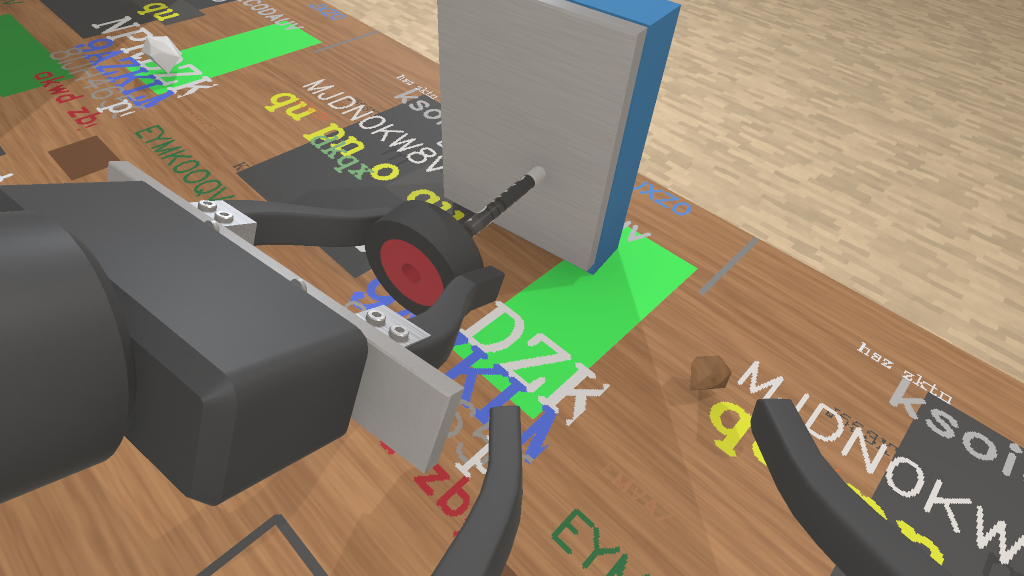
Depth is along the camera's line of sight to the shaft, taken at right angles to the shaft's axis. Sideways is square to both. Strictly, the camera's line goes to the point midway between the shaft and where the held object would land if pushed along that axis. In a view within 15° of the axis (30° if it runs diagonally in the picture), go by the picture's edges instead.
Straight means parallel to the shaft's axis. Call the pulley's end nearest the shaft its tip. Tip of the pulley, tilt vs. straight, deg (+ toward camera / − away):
-3°
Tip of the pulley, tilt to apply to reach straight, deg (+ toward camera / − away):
3°
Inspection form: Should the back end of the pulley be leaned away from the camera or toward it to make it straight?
The back end should be leaned 3° away from the camera.
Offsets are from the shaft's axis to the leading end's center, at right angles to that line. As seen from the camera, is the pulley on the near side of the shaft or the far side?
near
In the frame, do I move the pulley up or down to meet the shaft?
down
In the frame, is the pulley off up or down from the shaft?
up
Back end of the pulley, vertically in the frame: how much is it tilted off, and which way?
2°, down
